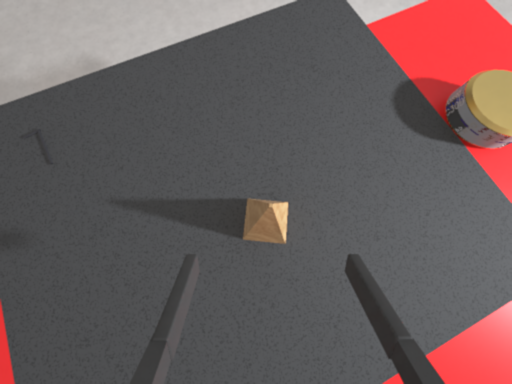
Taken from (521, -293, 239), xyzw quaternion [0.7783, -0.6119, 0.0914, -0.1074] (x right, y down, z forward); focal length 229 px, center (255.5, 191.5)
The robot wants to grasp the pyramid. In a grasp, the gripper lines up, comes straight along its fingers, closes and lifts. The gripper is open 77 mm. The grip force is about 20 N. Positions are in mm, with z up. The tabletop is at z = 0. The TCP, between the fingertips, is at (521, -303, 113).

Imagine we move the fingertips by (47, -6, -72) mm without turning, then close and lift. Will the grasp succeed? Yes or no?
Yes
